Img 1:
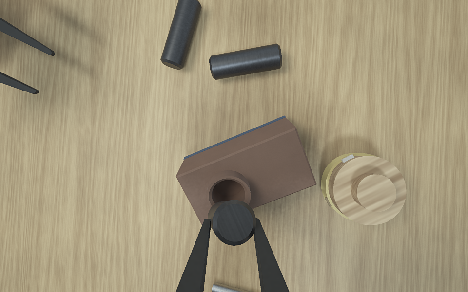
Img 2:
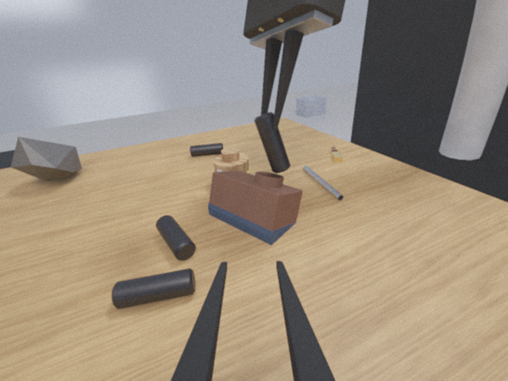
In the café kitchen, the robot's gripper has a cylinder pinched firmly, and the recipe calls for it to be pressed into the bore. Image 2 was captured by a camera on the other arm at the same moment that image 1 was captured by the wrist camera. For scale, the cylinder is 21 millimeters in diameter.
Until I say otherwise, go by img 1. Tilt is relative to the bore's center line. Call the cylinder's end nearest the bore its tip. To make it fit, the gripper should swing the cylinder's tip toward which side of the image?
Right
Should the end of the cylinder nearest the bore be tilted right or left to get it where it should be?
right
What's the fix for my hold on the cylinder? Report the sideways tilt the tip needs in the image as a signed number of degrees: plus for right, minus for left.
6°
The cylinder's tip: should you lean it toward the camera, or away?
toward
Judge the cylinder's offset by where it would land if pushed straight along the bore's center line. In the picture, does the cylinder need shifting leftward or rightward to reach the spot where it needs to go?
It needs shifting rightward.
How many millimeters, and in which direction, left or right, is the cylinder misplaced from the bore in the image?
3.4 mm, left
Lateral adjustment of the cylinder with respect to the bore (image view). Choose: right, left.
Right
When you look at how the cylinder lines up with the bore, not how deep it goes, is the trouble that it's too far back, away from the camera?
Yes
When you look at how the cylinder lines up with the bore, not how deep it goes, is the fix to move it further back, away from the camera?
No
